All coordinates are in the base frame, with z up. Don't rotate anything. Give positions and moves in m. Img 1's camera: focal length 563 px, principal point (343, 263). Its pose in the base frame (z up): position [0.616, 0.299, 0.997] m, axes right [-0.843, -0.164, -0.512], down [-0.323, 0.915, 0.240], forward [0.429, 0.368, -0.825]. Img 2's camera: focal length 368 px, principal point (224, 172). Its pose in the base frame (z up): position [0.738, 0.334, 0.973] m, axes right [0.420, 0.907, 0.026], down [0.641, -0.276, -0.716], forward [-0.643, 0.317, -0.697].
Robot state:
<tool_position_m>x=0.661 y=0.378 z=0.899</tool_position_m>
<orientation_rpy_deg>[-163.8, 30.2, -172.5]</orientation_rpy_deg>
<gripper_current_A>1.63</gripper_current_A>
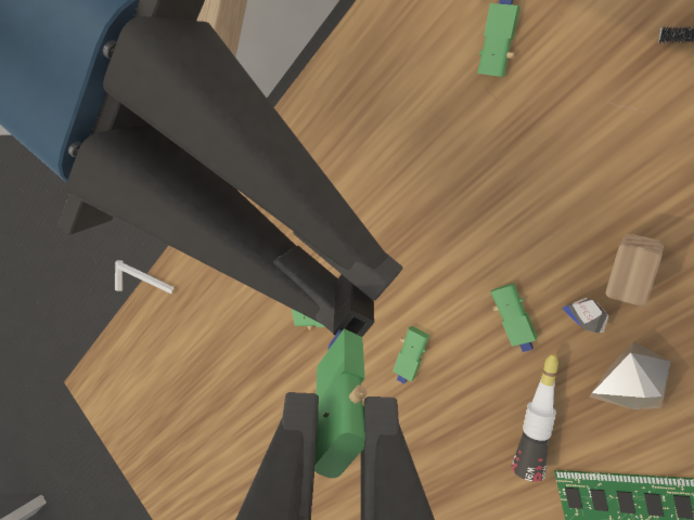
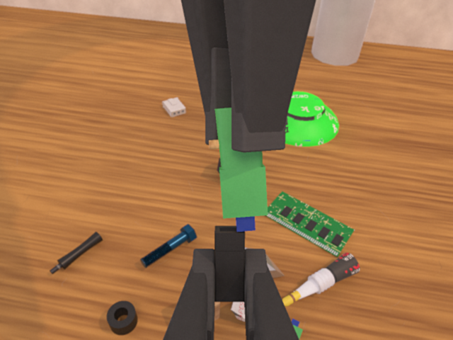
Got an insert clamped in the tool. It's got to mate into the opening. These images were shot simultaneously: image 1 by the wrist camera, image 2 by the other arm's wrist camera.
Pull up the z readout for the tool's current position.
0.899 m

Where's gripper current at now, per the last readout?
1.63 A
